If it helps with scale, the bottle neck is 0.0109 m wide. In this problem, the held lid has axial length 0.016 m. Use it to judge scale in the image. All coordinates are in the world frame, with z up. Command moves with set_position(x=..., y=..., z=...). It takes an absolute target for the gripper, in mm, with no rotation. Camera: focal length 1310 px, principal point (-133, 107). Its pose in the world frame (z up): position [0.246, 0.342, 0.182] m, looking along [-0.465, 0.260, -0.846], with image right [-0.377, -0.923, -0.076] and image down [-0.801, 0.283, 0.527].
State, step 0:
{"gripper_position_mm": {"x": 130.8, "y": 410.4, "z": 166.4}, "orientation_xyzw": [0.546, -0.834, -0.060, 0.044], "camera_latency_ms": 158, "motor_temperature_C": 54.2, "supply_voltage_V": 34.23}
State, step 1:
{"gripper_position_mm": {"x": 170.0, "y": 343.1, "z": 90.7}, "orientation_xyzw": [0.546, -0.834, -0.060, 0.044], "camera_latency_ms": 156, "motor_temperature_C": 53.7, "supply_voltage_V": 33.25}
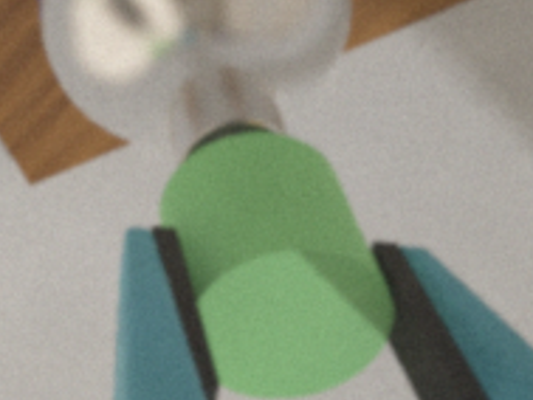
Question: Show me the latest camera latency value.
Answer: 156 ms
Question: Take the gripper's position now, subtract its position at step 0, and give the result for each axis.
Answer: {"x": 39.2, "y": -67.3, "z": -75.7}
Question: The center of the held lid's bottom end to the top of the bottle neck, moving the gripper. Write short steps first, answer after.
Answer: Now at {"x": 170.0, "y": 343.1, "z": 90.7}
Move by {"x": -0.1, "y": 0.1, "z": -5.7}
x: 170.0 - 0.1 = 169.9
y: 343.1 + 0.1 = 343.2
z: 90.7 - 5.7 = 85.0
Final answer: set_position(x=169.9, y=343.2, z=85.0)
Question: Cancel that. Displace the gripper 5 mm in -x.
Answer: set_position(x=165.0, y=343.1, z=90.7)
